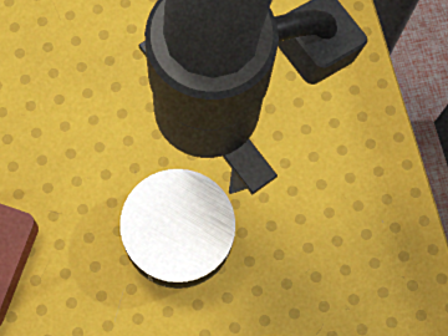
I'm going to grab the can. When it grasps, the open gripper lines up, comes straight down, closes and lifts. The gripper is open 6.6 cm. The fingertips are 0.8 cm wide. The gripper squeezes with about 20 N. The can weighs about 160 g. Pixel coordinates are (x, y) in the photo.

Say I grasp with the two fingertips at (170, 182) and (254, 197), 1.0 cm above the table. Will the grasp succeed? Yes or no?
No
